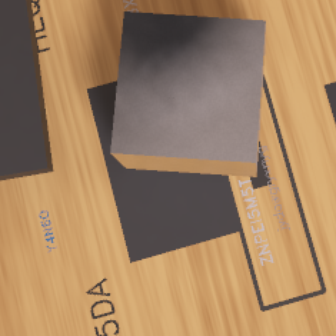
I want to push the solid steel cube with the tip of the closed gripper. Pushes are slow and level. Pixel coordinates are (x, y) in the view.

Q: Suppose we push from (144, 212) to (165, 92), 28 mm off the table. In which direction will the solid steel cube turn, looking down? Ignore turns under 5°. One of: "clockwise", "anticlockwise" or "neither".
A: clockwise
